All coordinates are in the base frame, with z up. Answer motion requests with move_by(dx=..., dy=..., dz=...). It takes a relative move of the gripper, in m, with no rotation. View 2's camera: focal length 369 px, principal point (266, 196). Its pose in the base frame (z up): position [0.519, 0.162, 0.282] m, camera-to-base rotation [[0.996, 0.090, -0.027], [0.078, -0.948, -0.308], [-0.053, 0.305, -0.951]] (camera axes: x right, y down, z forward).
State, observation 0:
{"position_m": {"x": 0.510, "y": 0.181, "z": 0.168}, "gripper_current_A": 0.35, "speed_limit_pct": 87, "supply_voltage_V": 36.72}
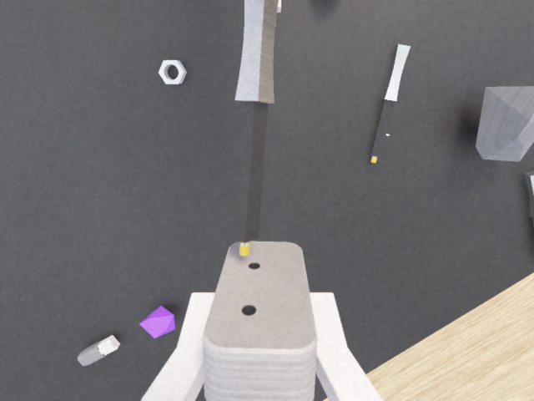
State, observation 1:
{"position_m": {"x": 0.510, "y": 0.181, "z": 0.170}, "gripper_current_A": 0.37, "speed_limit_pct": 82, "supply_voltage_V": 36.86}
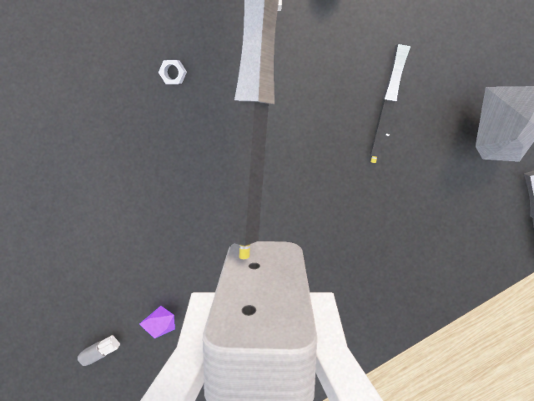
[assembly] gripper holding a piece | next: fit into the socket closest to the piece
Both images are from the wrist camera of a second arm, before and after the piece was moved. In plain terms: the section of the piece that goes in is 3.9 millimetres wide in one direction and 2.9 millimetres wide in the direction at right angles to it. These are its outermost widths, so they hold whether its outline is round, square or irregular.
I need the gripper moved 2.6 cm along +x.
move_by(dx=0.026, dy=0.000, dz=0.000)
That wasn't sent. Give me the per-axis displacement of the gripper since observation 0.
{"x": 0.000, "y": 0.000, "z": 0.002}
